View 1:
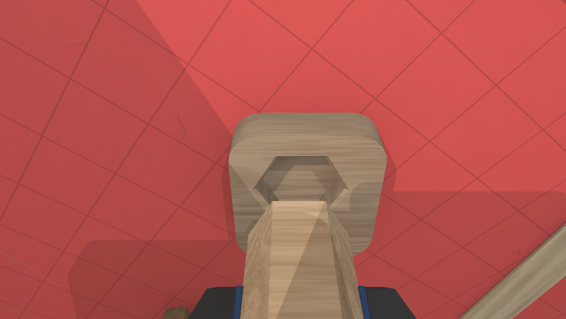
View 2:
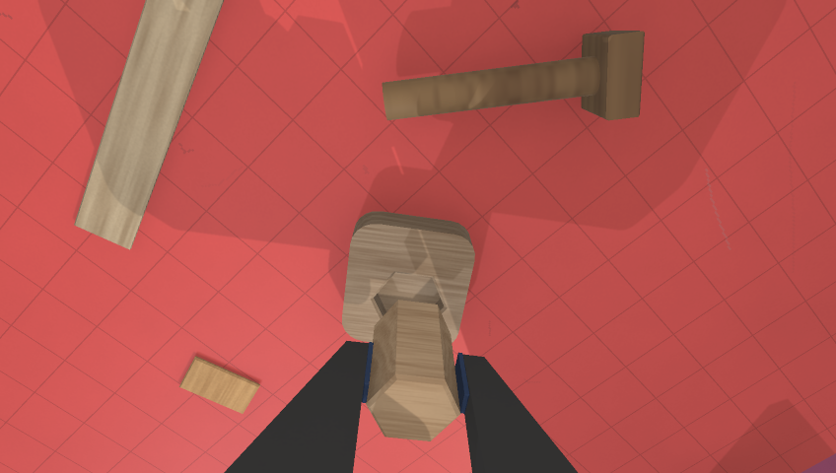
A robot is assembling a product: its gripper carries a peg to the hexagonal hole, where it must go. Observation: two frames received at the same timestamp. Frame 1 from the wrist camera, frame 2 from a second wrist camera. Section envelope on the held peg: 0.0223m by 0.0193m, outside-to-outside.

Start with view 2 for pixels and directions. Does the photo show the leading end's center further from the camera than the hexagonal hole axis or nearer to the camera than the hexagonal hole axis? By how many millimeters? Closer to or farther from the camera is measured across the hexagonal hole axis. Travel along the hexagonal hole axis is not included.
0.0 mm

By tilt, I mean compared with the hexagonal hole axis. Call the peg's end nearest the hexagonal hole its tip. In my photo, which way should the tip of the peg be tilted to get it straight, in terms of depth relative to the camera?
Away from the camera

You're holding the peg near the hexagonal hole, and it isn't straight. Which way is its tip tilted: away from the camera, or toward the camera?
toward
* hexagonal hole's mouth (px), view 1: (300, 190)
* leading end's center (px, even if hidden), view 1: (298, 231)
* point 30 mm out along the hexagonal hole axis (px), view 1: (306, 292)
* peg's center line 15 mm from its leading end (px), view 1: (300, 286)
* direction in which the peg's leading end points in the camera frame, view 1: [0.00, -0.55, 0.83]
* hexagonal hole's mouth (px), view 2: (409, 303)
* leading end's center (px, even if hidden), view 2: (412, 328)
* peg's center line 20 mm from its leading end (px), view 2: (413, 375)
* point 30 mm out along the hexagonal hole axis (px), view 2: (409, 363)
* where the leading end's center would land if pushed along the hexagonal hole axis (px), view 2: (412, 303)
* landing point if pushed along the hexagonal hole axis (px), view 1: (296, 191)
